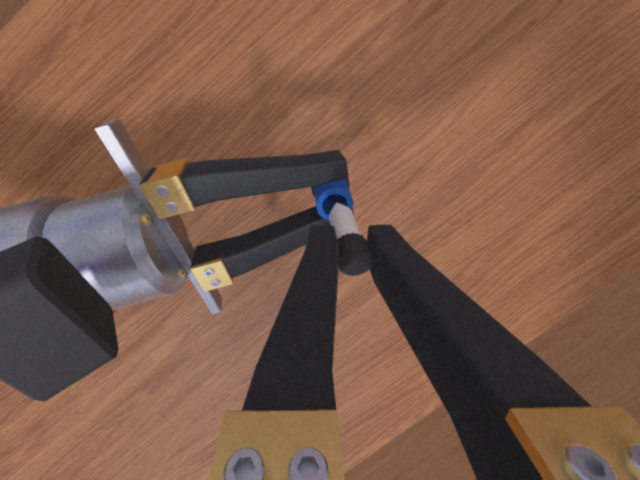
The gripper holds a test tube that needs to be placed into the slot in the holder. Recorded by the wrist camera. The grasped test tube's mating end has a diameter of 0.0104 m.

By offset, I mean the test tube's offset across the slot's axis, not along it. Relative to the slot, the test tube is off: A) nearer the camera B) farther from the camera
A
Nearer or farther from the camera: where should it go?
farther
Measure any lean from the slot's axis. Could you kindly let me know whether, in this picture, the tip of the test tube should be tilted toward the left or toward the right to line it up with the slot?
The tip should be tilted toward the right.
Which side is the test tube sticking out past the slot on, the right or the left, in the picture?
right
